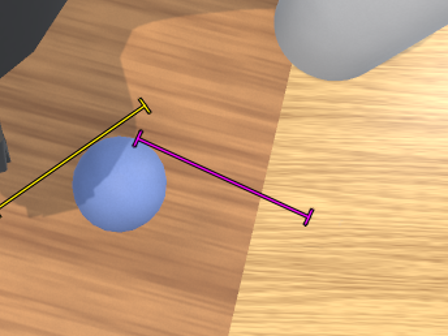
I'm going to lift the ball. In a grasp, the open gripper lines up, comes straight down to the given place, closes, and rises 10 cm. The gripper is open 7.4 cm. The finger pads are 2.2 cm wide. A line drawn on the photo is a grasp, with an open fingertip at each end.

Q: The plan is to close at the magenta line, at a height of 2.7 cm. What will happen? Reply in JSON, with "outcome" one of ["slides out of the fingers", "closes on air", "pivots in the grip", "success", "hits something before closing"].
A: {"outcome": "hits something before closing"}
